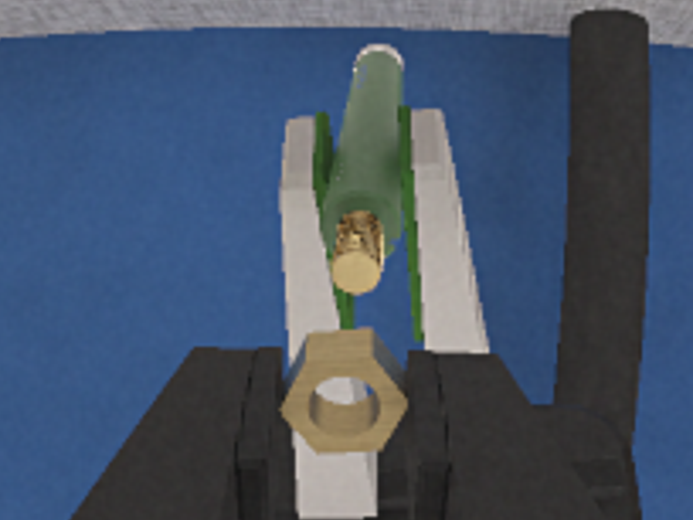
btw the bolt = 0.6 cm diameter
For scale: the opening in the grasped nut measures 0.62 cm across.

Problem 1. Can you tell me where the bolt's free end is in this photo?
(355, 273)

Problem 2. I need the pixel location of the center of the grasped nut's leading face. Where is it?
(344, 375)

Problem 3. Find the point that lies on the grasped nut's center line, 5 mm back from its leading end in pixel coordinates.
(344, 407)

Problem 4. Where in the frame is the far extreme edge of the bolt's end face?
(353, 294)

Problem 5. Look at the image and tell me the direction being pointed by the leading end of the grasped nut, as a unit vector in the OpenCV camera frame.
[0.02, -0.48, 0.88]

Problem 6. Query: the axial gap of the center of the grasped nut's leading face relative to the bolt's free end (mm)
25.4

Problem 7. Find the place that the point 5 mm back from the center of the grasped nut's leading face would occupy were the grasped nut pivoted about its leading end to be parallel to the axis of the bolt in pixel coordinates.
(341, 407)

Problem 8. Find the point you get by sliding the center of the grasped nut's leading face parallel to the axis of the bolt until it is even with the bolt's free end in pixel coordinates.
(358, 253)

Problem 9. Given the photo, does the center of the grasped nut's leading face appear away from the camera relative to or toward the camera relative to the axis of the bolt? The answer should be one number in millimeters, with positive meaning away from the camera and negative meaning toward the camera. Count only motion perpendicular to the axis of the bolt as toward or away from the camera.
-2.6

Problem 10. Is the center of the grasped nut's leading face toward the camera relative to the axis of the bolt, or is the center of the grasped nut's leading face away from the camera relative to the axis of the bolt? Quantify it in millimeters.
2.6 mm toward

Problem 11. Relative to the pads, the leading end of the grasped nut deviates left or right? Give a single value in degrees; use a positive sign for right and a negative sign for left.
0

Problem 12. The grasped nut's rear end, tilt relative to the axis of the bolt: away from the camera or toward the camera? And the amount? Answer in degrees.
1° toward

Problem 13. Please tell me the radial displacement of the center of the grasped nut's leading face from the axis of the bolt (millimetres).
2.6
